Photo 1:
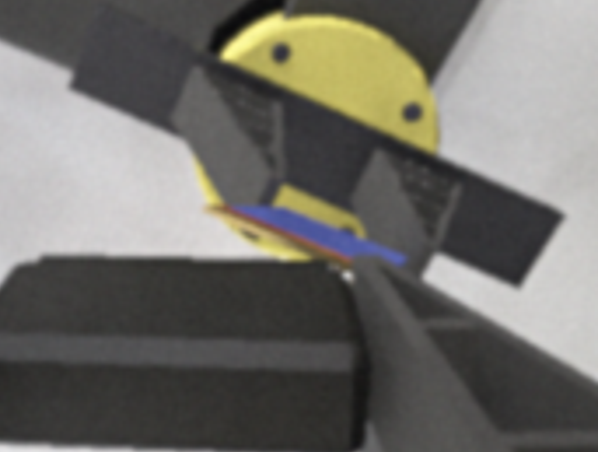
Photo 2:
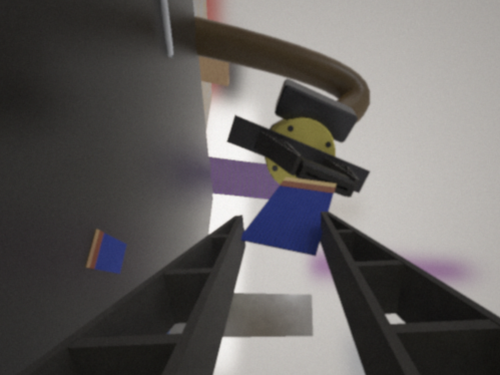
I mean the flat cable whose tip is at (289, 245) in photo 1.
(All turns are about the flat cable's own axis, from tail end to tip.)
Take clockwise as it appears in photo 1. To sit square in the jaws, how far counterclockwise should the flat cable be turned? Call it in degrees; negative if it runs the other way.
-3
